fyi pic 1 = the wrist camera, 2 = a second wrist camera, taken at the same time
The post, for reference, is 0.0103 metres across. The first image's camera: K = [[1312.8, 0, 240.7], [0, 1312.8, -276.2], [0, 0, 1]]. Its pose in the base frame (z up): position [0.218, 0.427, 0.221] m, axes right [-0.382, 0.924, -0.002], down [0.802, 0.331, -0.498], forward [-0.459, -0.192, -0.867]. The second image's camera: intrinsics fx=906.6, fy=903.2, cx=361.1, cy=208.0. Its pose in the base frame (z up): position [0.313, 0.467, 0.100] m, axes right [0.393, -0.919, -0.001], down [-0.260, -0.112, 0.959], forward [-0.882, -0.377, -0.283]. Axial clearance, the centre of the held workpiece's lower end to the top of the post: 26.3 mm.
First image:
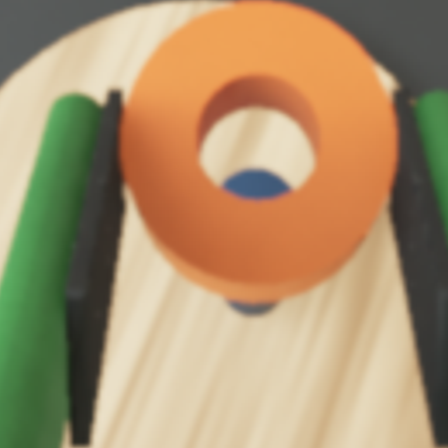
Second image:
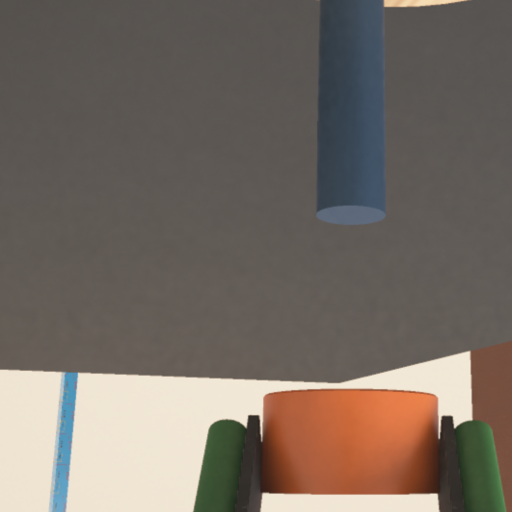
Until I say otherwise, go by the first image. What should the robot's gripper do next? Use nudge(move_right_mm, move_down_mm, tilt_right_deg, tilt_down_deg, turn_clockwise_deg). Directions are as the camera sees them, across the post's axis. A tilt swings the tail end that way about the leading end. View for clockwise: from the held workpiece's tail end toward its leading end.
nudge(0.1, 0.0, 0, 0, 0)
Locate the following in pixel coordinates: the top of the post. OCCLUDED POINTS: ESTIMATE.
(255, 213)
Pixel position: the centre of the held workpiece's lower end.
(256, 166)
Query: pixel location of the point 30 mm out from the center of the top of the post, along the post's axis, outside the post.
(258, 158)
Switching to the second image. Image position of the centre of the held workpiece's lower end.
(350, 396)
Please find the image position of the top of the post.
(350, 215)
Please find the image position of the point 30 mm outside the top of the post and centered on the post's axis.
(350, 423)
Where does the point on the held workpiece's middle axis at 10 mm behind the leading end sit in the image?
(350, 470)
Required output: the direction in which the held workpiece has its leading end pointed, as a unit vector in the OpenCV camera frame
[0.00, -0.96, 0.28]
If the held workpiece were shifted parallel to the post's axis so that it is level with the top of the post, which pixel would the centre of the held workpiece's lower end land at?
(351, 215)
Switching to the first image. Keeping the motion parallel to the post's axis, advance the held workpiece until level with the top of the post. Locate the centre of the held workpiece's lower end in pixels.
(255, 213)
